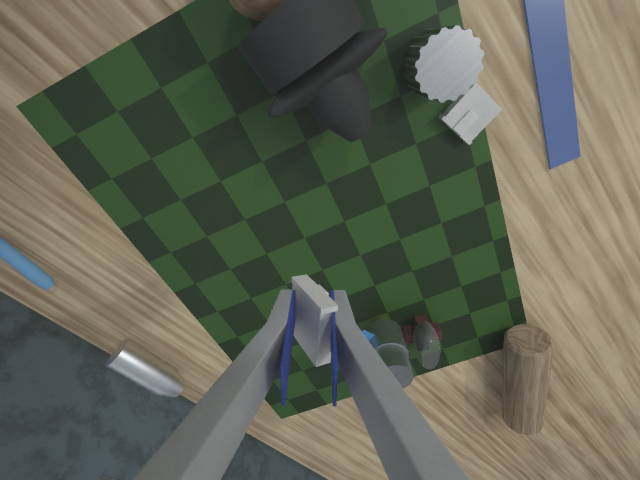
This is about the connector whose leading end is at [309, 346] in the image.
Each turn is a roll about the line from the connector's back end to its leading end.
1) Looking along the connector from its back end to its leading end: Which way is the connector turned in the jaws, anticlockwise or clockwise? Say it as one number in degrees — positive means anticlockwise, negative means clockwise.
28

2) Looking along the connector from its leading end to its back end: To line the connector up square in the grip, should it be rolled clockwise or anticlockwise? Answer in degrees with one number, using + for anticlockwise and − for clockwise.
28

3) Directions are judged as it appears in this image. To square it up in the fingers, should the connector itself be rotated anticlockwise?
No
